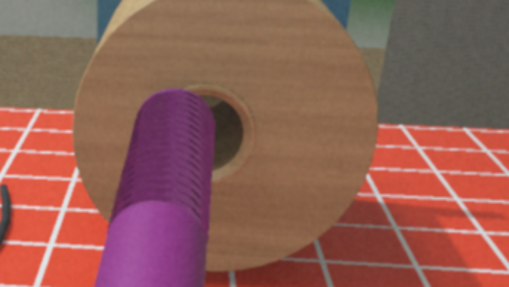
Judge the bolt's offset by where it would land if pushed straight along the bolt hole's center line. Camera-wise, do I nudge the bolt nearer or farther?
farther

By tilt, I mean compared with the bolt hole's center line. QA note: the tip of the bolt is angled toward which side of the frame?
Right

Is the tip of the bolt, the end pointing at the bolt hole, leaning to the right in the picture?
Yes

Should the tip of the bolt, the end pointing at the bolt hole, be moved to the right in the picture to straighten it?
No

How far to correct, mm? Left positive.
-7.2 mm

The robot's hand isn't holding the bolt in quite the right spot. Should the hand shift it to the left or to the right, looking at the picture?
It should shift it to the right.

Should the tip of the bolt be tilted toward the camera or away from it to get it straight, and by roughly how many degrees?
Away from the camera, 8°

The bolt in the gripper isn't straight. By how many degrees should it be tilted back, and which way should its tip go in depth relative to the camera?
8°, tip away from the camera

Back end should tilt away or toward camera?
toward
